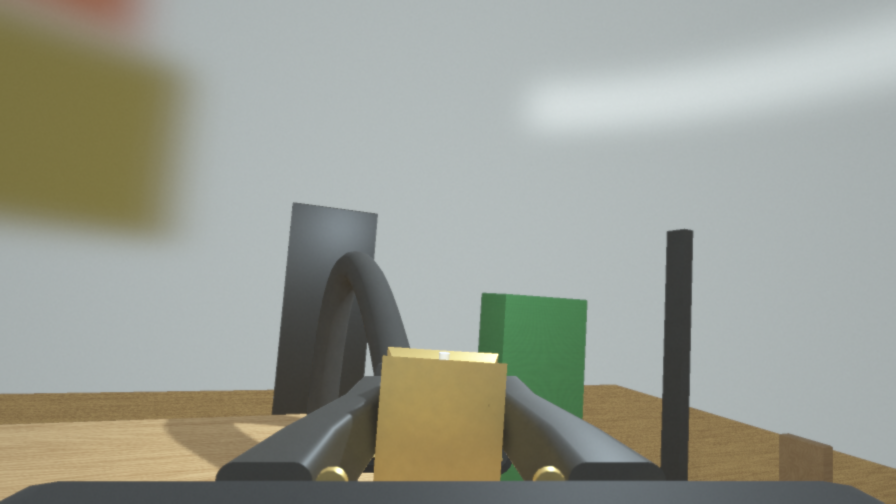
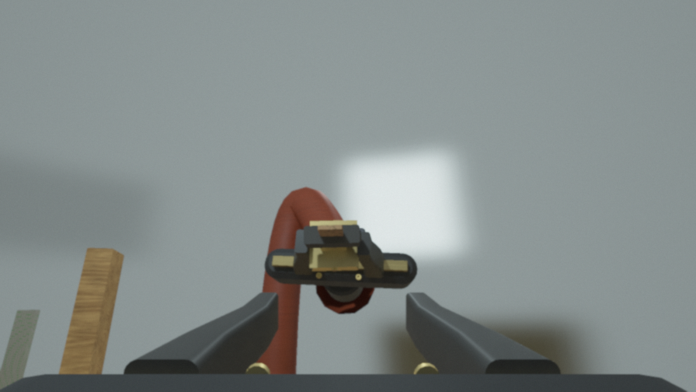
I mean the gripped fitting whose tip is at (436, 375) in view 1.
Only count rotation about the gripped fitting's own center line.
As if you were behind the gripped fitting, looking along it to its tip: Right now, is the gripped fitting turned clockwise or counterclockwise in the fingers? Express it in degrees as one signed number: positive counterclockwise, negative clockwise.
-4.1
